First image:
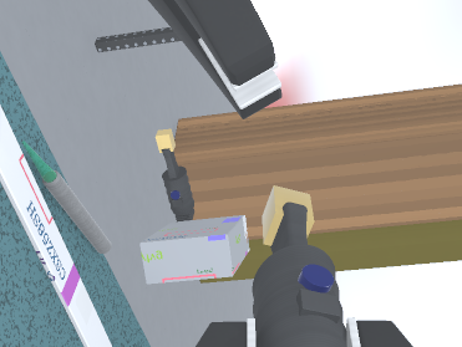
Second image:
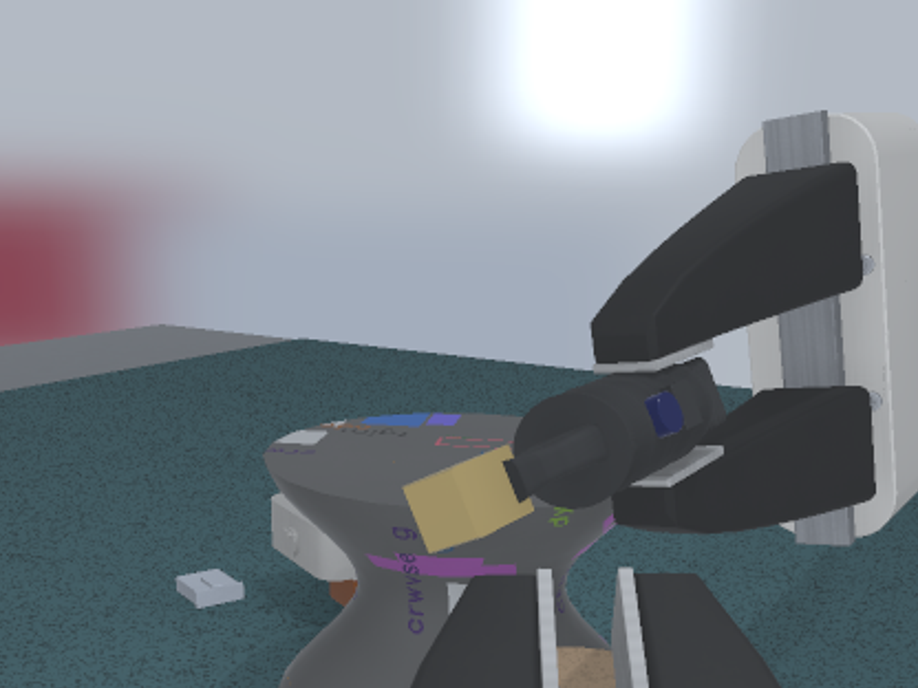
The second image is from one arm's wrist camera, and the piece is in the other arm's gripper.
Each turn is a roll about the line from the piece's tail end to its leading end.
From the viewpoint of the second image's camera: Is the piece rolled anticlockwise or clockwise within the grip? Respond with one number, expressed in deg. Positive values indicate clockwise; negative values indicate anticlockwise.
-17
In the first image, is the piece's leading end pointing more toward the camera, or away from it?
away
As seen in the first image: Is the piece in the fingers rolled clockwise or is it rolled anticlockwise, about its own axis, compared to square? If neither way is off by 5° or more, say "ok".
clockwise
